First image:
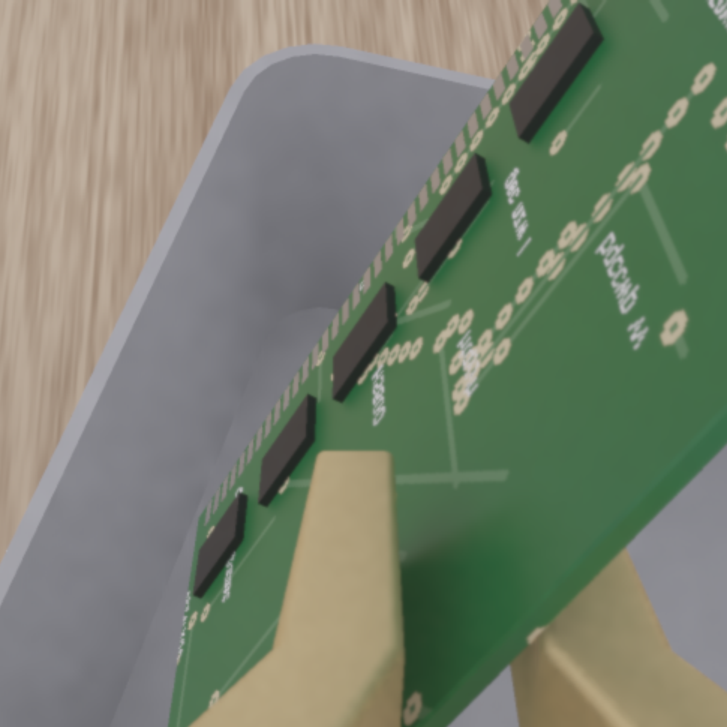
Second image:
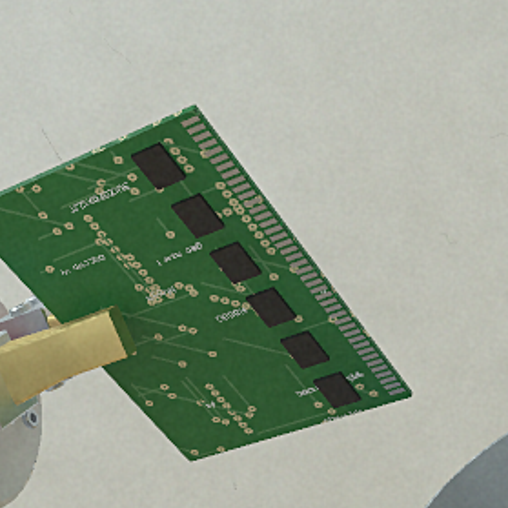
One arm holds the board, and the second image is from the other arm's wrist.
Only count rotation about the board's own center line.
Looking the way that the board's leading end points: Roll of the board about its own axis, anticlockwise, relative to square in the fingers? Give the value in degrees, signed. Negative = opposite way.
-29.6
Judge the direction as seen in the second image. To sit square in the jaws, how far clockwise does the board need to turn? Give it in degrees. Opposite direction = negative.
29.6
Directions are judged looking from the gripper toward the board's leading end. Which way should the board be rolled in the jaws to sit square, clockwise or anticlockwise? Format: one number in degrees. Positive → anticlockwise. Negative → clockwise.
29.6
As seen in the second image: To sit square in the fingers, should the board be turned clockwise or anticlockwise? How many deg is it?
29.6° clockwise
